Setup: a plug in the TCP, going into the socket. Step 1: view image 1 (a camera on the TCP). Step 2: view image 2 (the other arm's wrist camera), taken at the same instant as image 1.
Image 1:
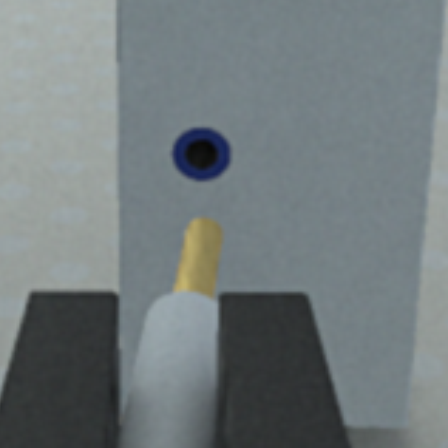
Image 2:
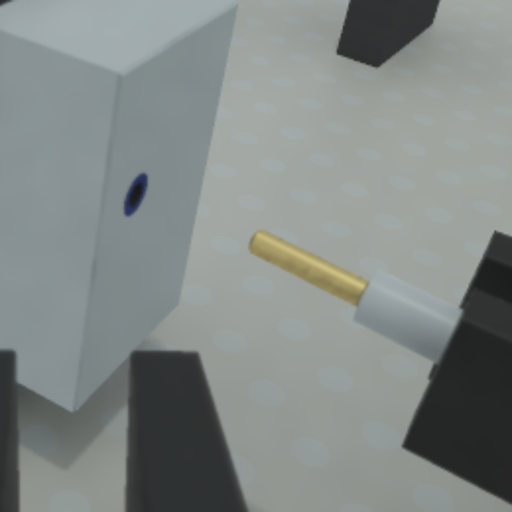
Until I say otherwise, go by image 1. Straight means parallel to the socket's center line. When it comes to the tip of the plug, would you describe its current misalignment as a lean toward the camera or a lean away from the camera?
Toward
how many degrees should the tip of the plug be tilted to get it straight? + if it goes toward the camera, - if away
-2°
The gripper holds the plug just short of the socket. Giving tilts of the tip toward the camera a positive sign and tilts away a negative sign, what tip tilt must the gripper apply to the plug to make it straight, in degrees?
-2°
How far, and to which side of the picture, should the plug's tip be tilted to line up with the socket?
3° to the left
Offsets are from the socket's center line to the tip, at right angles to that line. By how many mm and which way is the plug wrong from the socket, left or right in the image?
1.1 mm right
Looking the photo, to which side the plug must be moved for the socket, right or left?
Left
